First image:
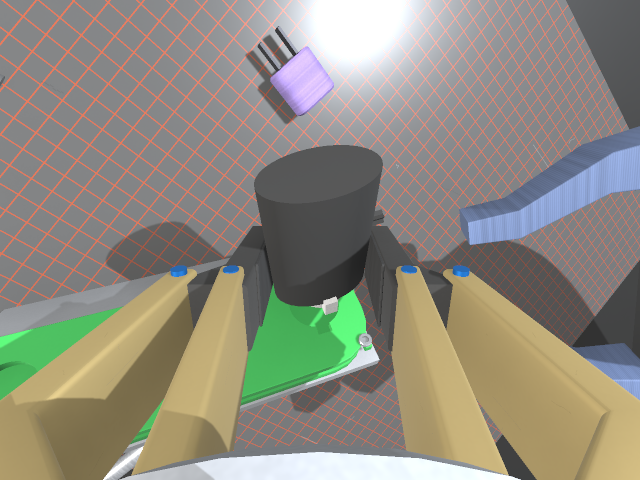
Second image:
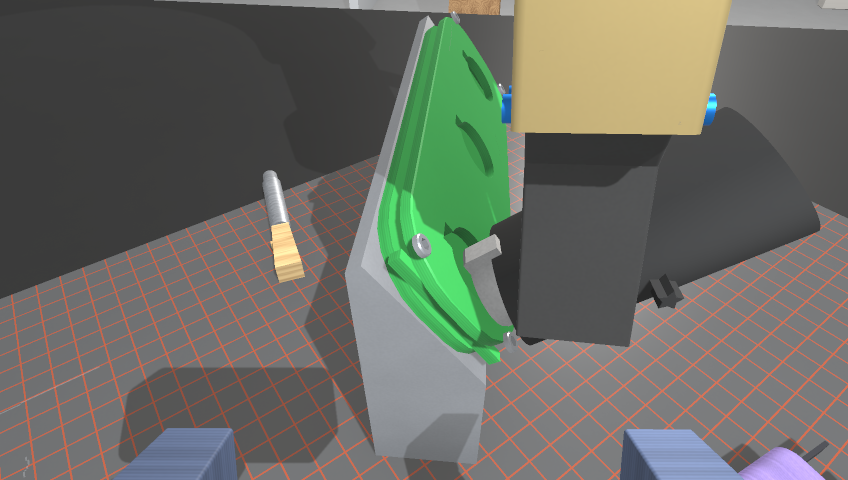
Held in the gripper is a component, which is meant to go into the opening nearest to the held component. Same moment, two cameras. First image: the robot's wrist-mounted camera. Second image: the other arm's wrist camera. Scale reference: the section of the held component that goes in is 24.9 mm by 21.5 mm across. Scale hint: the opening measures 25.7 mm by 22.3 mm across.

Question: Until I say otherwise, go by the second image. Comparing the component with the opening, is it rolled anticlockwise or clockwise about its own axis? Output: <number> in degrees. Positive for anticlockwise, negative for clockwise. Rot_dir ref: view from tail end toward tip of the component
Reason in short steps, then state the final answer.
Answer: Across its tip, its midline runs from (466, 263) to (510, 315)
Matched to the opening, that would run from (466, 263) to (510, 315)
So it's rolled about 0°
=> 0
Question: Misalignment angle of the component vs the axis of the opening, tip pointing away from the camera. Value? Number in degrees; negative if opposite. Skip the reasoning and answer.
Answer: -4
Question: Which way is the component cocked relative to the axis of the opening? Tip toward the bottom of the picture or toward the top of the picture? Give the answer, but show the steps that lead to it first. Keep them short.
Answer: Tip at (489, 290)
50 mm back along its center line: (674, 205)
If it were straight, that would be at (680, 216)
The difference has a component of 11.7 px toward the top of the picture
At about 4.38 px/mm, that's 11.7 / 4.38 = 2.7 mm
Its tail end leans asin(2.7 / 50) = 3° that way, so its tip points toward the bottom of the picture
=> down
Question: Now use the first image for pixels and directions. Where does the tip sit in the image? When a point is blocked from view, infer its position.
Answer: (320, 287)
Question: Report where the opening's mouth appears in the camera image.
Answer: (314, 303)
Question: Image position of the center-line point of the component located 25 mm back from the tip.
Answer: (320, 256)
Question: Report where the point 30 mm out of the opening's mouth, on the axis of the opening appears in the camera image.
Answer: (320, 264)
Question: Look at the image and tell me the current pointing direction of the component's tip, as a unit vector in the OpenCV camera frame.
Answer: [0.00, 0.61, 0.79]
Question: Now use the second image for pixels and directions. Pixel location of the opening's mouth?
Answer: (474, 264)
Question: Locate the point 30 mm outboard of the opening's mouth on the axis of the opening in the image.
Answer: (577, 220)
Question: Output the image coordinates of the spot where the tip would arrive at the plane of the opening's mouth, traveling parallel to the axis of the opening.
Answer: (486, 291)
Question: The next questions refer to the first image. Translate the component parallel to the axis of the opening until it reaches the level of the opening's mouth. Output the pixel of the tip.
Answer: (319, 288)
